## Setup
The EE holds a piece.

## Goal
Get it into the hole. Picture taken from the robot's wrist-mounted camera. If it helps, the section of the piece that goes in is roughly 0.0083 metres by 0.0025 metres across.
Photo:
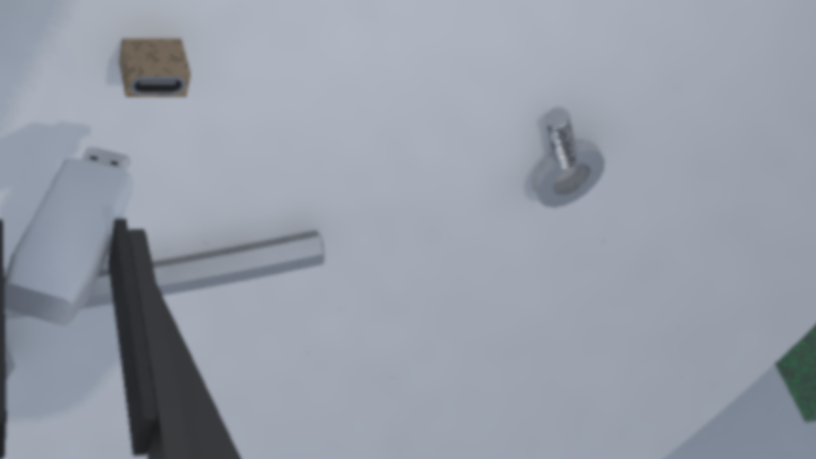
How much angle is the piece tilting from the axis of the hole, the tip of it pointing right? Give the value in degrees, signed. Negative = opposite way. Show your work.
Tip at [108, 155]
30 mm back along its center line: [55, 266]
If it were straight, that would be at [127, 292]
The difference has a component of 65.2 px left
At about 6.62 px/mm, that's 65.2 / 6.62 = 9.8 mm
Its back end leans asin(9.8 / 30) = 19° that way, so its tip points right
Answer: 19
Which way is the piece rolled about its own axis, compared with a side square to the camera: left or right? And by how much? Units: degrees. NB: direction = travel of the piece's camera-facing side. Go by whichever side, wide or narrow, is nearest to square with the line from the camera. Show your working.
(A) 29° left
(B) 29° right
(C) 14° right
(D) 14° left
Across its tip, its midline runs from [86, 150] to [130, 161]
Square to the camera, that would run from [87, 145] to [129, 165]
So it's rolled about 14° left
Answer: D
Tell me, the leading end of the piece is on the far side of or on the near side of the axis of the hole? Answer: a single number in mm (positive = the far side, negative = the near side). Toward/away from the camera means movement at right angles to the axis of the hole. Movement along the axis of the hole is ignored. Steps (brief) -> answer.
Tip at [108, 155], hole at [158, 85]
Gap along the axis ≈ 8.6 mm
Pushed straight in, it lands at [103, 122]
Its miss has a component of 26.1 px to the far side
Scale that way ≈ 4.11 px/mm
Offset = 26.1 / 4.11 = 6.4 mm
Answer: 6.4
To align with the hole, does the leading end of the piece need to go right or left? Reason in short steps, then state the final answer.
Tip at [108, 155], hole at [158, 85]
Gap along the axis ≈ 8.6 mm
Pushed straight in, it lands at [103, 122]
Its miss has a component of 60.3 px left
Scale that way ≈ 5.55 px/mm
Offset = 60.3 / 5.55 = 10.9 mm
Answer: Right
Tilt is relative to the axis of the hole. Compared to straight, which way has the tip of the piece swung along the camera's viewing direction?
Away from the camera
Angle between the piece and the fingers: 22°
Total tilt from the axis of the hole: 23°
